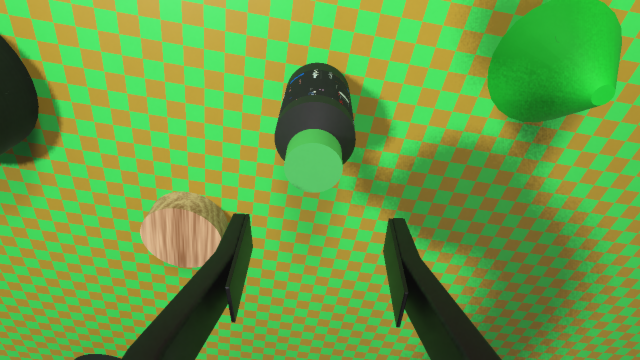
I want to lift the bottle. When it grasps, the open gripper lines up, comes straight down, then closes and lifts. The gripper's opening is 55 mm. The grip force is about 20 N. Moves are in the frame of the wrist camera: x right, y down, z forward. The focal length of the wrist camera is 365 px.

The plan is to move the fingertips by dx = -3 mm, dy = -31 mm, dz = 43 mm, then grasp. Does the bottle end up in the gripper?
Yes.

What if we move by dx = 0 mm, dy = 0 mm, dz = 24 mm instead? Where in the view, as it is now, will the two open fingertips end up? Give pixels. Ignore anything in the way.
(260, 224) and (376, 227)

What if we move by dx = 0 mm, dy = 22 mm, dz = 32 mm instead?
(263, 266) and (373, 270)

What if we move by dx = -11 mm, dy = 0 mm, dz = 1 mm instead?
(225, 230) and (358, 234)
